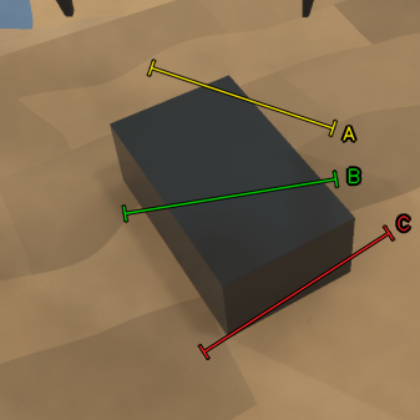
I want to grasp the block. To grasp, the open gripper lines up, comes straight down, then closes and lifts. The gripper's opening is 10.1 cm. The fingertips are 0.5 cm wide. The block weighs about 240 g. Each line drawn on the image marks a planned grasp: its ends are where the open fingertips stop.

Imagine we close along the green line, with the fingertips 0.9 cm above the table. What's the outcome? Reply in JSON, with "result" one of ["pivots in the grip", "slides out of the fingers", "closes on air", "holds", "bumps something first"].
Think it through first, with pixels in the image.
Open fingertips: (124, 213) and (335, 179)
Way in: clear.
The fingers overlap it by 3.0 cm from their tips.
Width at the pads: 6.8 cm
Once gripped, the pads press on it about 20° from head-on.
Weight: about 240 g
Center of mass: (228, 197), 1.0 cm horizontally from the middle of where it's gripped
The pads can hold that.
Answer: {"result": "holds"}
